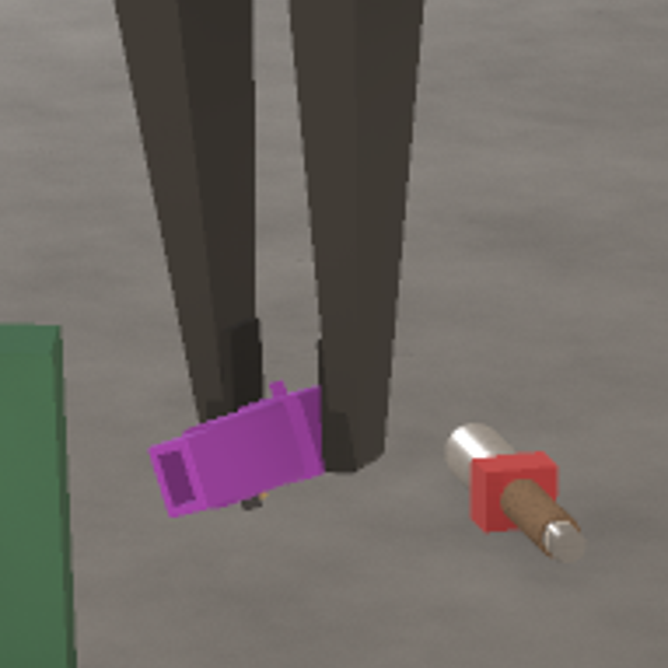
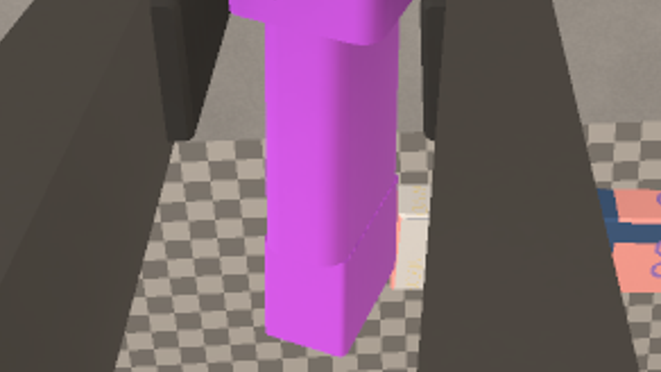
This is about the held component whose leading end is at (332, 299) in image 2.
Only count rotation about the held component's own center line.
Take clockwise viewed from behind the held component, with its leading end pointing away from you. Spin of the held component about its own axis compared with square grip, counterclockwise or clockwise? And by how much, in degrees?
clockwise, 18.0 degrees
